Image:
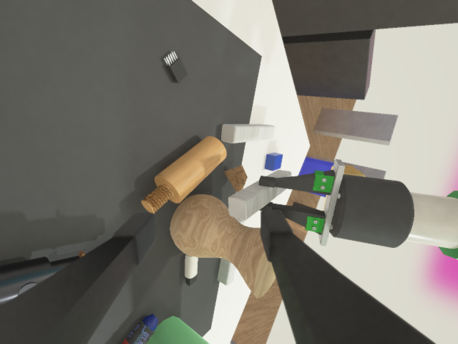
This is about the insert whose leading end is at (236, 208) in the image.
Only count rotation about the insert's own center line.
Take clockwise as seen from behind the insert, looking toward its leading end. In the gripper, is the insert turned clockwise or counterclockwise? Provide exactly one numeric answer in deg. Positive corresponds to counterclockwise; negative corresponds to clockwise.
-6.7

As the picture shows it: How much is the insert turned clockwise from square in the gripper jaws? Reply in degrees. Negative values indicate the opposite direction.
-6.7

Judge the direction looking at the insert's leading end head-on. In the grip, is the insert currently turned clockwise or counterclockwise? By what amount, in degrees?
counterclockwise, 6.7°

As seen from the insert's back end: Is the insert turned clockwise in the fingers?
yes
